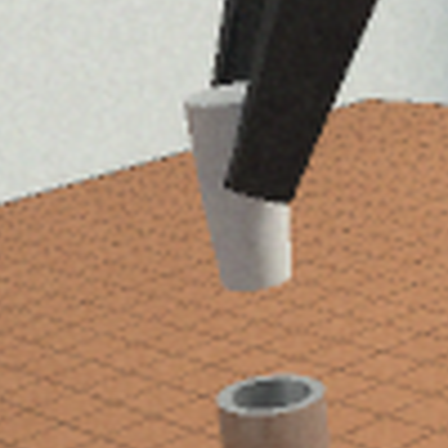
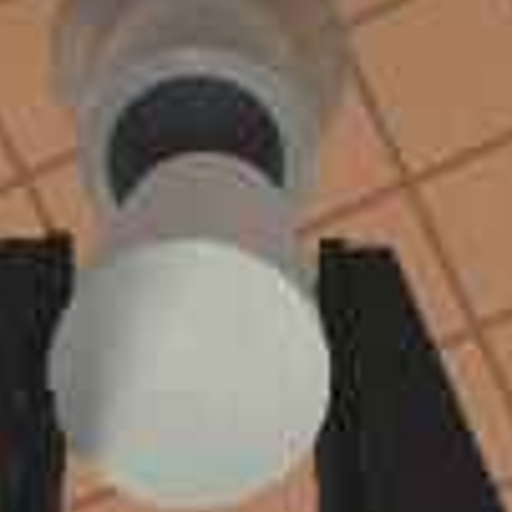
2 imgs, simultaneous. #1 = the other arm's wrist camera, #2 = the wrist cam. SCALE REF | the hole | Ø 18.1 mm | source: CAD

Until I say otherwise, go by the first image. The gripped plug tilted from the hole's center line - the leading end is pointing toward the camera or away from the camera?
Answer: Away

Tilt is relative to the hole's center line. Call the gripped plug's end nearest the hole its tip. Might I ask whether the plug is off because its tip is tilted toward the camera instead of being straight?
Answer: No

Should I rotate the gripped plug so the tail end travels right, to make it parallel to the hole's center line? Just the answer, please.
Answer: Yes

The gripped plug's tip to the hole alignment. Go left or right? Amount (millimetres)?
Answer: 0 mm

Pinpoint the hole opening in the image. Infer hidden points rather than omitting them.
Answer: [270, 394]

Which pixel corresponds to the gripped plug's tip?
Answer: [256, 278]

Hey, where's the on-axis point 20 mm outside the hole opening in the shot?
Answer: [260, 306]

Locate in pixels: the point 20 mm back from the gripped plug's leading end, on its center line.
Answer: [243, 185]

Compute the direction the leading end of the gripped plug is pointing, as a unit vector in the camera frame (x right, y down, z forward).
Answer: [0.15, 0.87, 0.47]

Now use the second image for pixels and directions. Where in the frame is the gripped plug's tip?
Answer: [205, 236]

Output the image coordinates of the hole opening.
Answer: [195, 162]

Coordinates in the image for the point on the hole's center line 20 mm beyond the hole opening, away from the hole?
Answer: [193, 217]

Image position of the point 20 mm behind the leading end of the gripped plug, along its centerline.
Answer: [198, 299]

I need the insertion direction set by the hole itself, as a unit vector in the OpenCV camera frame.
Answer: [0.03, -0.26, 0.97]

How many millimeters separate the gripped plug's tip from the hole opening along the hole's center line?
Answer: 26 mm

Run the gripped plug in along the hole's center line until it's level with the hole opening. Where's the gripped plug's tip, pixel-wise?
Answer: [205, 163]

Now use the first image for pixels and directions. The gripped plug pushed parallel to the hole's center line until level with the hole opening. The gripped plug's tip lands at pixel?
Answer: [269, 392]

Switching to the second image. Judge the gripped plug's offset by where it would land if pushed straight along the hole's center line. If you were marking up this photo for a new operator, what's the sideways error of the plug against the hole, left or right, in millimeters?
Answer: Right, 1 mm

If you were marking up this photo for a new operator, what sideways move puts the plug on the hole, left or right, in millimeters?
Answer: Left, 1 mm
